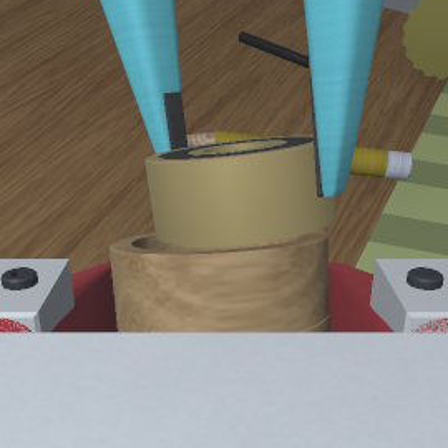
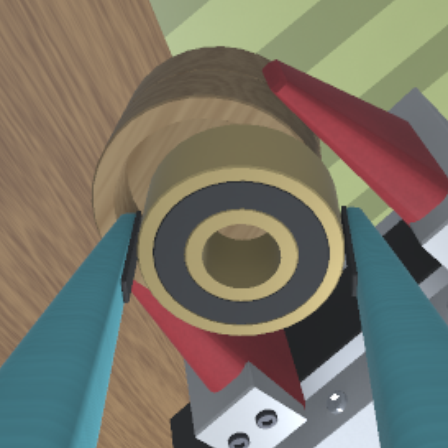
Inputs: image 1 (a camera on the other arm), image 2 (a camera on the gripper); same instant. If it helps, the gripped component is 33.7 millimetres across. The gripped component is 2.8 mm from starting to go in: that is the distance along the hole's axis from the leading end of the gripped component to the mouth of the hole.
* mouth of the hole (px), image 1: (218, 237)
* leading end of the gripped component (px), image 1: (245, 223)
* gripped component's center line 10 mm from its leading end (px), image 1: (239, 170)
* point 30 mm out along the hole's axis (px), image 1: (209, 75)
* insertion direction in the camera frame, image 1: [0.06, 0.97, 0.22]
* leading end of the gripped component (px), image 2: (242, 210)
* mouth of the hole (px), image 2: (208, 207)
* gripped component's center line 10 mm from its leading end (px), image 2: (241, 242)
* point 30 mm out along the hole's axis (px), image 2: (191, 297)
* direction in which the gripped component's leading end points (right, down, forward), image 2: [-0.03, -0.52, 0.85]
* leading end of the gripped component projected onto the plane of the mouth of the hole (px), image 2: (243, 203)
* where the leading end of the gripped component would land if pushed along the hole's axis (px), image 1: (245, 238)

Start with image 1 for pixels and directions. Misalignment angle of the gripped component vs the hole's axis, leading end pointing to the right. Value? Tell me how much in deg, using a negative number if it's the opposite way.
3

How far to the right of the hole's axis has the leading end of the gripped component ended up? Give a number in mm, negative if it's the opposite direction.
5.2

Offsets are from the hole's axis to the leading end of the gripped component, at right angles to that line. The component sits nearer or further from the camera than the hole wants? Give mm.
Nearer, 3.6 mm.

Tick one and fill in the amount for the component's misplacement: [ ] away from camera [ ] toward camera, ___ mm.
Toward camera, 3.6 mm

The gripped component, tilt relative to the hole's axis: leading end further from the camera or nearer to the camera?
further

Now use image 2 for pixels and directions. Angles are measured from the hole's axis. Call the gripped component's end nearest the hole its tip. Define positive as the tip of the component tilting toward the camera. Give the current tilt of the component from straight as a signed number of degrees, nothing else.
6

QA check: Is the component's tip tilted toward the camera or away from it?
The tip is tilted 6° toward the camera.
